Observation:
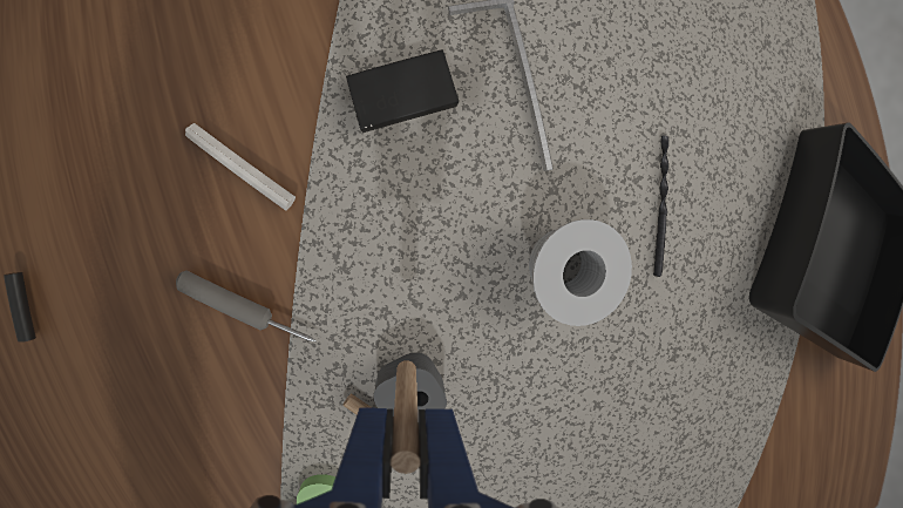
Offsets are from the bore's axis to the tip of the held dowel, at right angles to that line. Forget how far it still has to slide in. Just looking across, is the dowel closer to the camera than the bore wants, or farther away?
closer
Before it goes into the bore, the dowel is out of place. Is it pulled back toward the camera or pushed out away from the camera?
Pulled back
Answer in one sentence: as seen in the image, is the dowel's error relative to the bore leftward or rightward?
Its error is leftward.
